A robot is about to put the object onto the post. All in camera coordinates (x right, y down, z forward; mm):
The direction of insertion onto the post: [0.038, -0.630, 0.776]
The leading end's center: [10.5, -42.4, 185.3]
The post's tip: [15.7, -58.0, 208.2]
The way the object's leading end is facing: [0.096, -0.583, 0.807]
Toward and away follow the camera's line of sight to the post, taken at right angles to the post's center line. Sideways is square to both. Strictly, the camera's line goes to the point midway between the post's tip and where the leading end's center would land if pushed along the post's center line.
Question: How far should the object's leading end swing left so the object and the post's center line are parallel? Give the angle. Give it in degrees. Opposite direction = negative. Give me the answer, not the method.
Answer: 3
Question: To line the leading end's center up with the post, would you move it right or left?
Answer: right
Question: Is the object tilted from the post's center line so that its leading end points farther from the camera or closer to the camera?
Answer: farther
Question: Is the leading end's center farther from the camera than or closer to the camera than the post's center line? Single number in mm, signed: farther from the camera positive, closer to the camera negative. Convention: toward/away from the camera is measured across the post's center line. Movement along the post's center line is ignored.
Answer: -3
